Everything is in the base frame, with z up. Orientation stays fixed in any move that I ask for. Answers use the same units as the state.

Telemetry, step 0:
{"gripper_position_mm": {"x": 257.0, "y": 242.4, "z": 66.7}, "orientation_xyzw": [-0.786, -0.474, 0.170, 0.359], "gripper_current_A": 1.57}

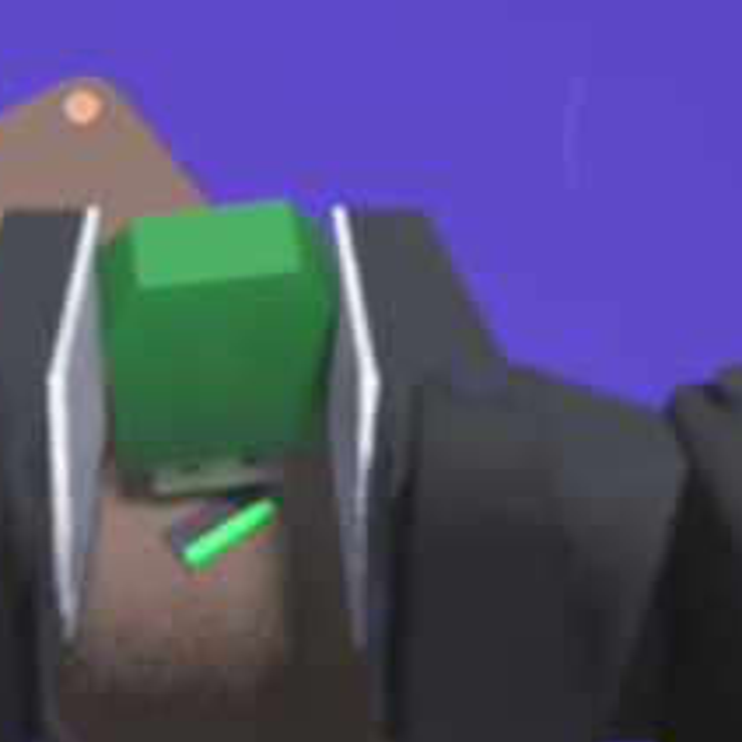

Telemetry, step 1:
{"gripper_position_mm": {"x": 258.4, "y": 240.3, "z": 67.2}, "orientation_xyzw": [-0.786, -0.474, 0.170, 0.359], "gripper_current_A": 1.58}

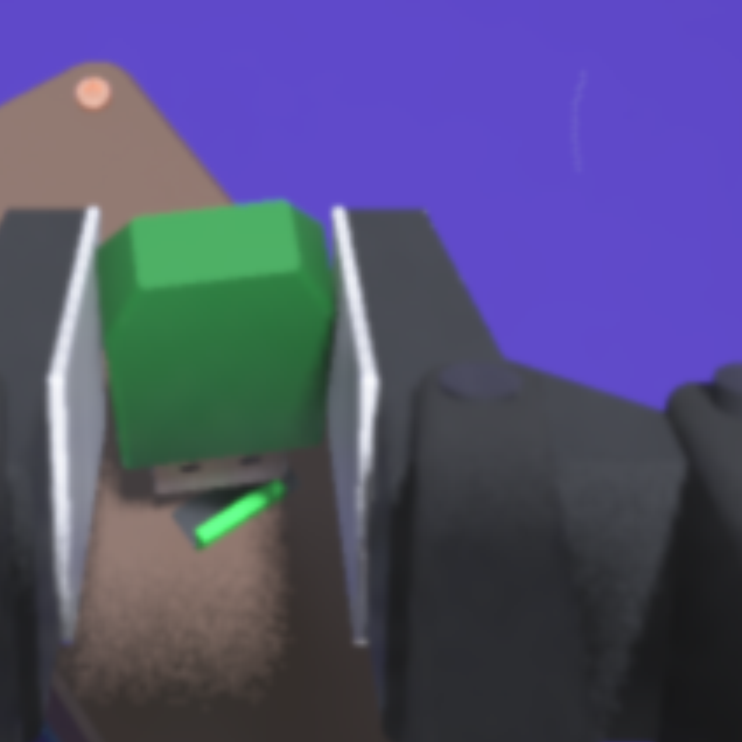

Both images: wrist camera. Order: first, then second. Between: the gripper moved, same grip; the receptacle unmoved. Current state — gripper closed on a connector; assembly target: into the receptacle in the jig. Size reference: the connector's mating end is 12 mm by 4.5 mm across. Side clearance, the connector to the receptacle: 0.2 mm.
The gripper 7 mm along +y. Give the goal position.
{"x": 258.4, "y": 247.3, "z": 67.2}
